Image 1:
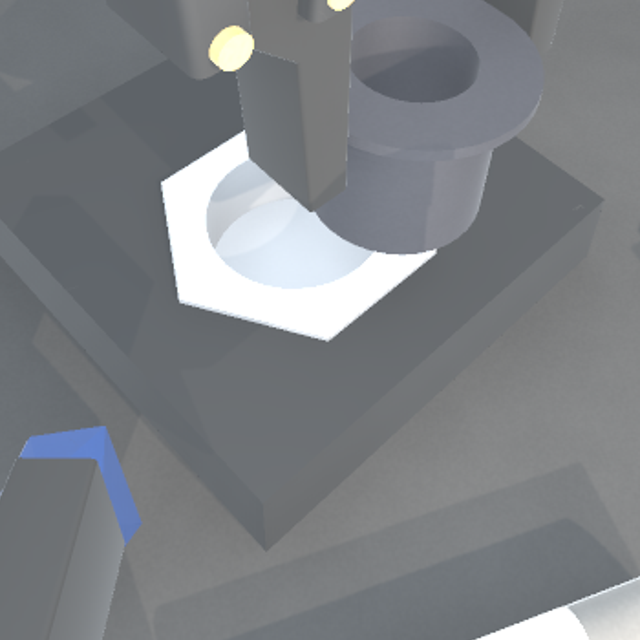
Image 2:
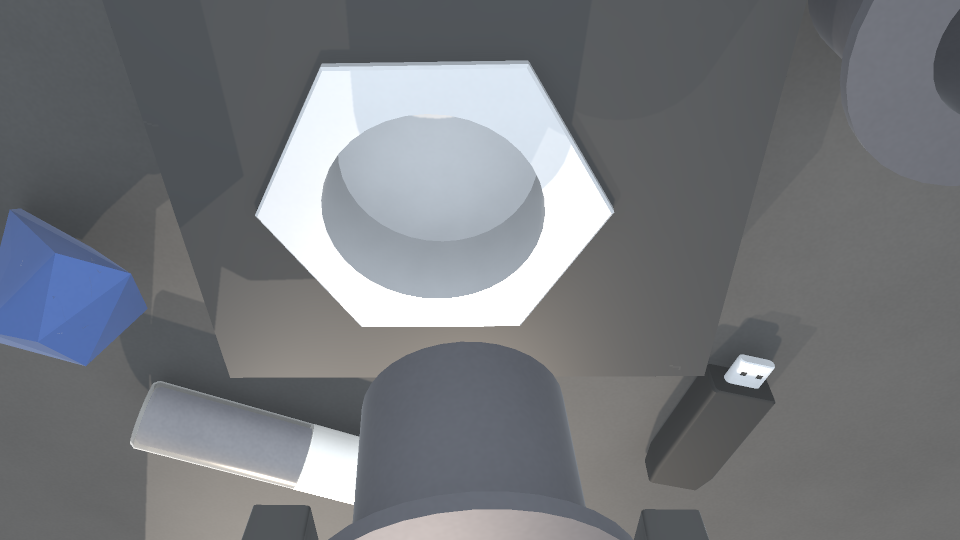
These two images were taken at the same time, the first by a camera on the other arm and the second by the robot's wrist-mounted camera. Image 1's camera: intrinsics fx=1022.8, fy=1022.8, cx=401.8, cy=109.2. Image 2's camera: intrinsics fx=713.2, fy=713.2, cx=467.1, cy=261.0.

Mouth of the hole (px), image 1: (296, 214)
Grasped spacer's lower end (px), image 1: (394, 186)
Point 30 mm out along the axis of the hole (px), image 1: (294, 102)
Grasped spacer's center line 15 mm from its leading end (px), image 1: (403, 121)
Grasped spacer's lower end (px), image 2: (463, 413)
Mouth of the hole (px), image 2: (433, 215)
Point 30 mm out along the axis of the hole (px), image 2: (420, 361)
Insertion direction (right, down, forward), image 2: [0.01, -0.63, 0.78]
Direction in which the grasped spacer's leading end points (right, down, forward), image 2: [-0.05, -0.62, 0.78]
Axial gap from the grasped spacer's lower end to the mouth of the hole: 21.7 mm
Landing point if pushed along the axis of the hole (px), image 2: (465, 311)
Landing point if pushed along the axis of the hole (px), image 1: (386, 263)

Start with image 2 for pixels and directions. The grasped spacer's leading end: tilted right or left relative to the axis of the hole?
Left

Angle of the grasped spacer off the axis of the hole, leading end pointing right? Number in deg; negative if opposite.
-3.9

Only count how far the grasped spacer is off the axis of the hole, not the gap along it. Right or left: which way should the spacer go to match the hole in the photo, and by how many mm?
Left, 6.0 mm

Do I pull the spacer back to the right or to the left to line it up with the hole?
left

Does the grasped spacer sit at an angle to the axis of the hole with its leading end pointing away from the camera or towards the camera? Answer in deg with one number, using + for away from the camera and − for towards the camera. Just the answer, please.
0.6

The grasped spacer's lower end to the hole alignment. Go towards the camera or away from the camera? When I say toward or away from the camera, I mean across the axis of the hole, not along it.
Towards

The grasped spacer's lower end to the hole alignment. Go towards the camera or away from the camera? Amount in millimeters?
19.4 mm towards

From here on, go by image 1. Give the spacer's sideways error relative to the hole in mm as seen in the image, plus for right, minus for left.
+17.1 mm
